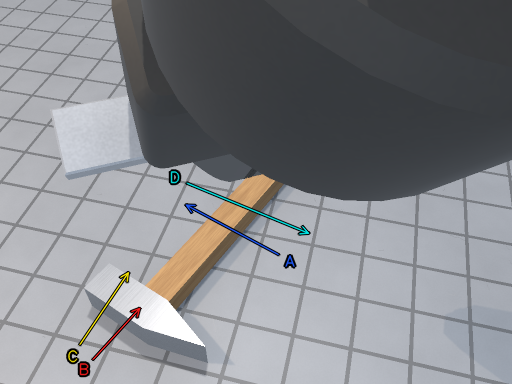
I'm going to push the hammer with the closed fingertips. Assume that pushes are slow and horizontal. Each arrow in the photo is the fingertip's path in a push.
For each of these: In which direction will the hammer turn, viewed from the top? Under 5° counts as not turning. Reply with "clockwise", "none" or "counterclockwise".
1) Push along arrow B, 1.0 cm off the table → none
